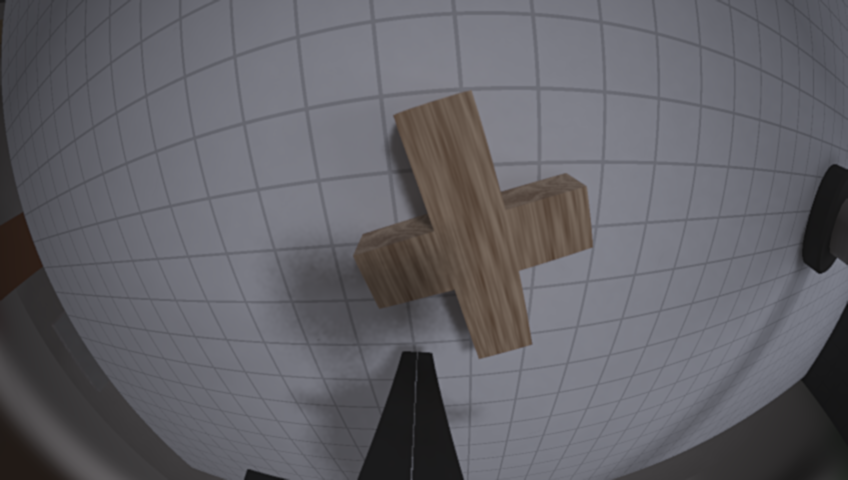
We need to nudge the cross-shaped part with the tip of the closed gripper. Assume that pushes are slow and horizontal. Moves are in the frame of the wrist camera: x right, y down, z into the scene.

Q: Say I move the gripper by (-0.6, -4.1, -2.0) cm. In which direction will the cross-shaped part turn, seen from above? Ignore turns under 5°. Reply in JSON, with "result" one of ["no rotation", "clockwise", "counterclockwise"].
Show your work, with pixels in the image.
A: The push goes from (417, 354) to (398, 261).
In the image, it goes mostly up.
The center of mass is at (475, 240). Projected to the push's height, it's at (477, 245).
The push's line passes left of the center of mass.
Pushing up, left of the center of mass, turns it clockwise.
Answer: {"result": "clockwise"}

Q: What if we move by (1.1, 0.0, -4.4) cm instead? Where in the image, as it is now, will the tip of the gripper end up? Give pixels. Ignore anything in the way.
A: (452, 404)

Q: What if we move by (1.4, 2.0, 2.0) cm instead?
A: (446, 377)

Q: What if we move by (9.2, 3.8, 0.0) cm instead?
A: (598, 410)

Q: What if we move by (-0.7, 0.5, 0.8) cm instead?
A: (402, 358)

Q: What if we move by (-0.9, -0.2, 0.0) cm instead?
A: (395, 350)
